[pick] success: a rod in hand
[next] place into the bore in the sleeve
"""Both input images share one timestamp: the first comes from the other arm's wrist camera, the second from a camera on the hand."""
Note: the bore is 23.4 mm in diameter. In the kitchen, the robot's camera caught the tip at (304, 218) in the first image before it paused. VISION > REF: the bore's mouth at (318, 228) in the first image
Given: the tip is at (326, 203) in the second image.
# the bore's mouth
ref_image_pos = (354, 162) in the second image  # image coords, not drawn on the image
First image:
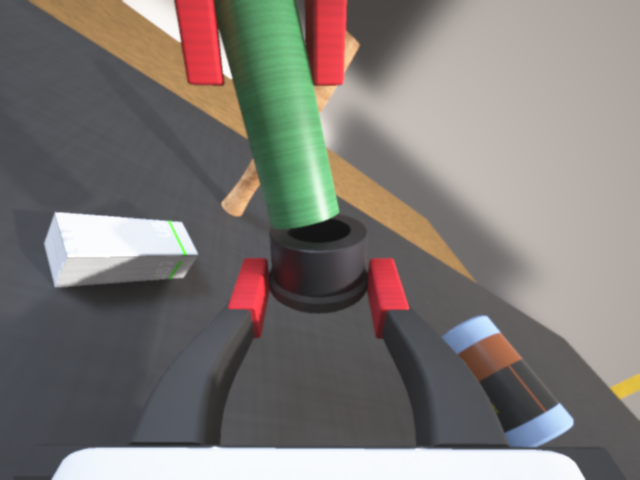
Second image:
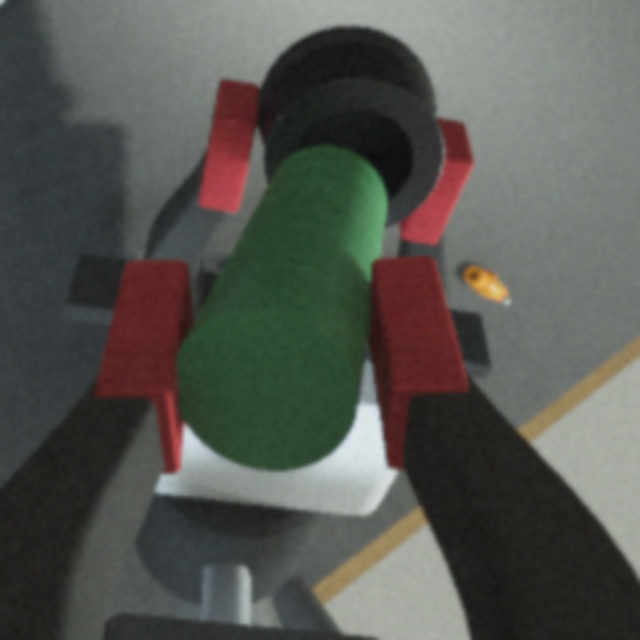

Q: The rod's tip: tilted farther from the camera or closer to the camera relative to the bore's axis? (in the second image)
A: Farther
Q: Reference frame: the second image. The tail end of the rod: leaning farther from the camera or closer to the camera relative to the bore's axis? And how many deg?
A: Closer, 14 degrees
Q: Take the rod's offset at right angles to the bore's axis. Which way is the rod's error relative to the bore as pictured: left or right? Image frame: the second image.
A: Left
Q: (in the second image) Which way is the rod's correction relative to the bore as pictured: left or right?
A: Right
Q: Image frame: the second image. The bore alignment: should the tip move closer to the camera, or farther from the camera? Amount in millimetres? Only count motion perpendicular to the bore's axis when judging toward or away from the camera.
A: Closer, 4.2 mm
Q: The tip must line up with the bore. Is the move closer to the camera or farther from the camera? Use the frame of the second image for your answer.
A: Closer
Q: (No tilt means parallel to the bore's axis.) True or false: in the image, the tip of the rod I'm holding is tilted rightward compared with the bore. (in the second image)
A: True
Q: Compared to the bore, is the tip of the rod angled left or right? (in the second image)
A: Right.
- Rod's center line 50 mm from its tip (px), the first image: (266, 52)
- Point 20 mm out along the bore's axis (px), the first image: (318, 173)
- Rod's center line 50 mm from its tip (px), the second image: (282, 335)
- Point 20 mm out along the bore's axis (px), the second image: (363, 221)
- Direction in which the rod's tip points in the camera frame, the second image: [0.16, -0.38, 0.91]
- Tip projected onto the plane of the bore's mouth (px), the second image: (324, 185)
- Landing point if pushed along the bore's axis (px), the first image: (305, 235)
